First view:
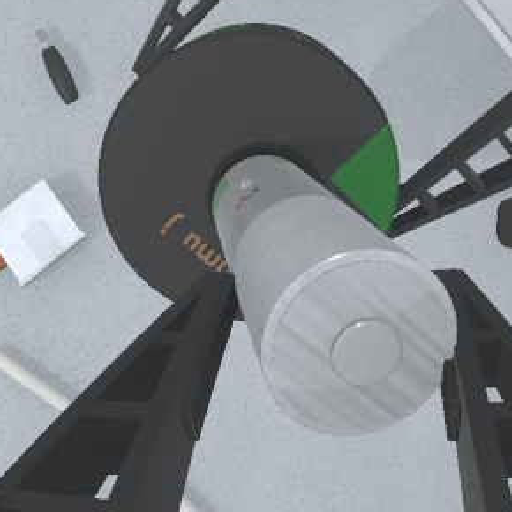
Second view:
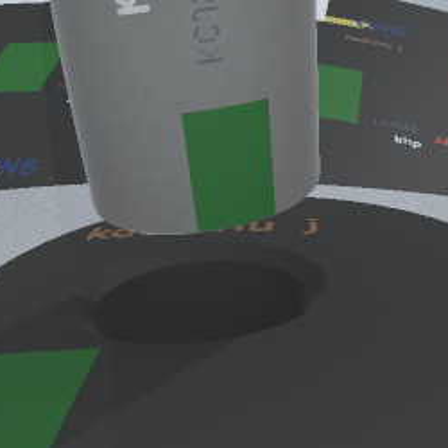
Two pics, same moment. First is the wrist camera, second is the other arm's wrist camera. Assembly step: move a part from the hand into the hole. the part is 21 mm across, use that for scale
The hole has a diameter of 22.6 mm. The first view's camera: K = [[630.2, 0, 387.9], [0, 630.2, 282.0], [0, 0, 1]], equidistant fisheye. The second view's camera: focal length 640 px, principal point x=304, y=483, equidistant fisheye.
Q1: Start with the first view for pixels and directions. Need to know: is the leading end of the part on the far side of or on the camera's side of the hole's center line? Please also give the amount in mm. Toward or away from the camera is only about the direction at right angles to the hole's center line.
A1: camera's side, 2.1 mm
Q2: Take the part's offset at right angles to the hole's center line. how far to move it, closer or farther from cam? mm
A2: farther, 2.1 mm
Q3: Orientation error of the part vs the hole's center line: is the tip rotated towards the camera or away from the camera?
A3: away
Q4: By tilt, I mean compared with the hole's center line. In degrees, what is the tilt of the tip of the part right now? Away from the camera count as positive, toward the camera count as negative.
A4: +7°
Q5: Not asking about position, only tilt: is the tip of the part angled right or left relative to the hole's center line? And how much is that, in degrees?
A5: left, 8°
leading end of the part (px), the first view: x=263, y=206
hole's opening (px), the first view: x=265, y=199
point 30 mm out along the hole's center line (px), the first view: x=264, y=251
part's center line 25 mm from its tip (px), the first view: x=285, y=237
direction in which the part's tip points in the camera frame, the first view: [-0.33, -0.32, 0.89]
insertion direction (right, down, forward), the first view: [-0.18, -0.43, 0.88]
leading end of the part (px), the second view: x=205, y=182
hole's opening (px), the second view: x=198, y=283
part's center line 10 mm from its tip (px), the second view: x=193, y=82
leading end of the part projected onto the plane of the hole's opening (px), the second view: x=212, y=288
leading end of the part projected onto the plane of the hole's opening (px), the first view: x=264, y=190
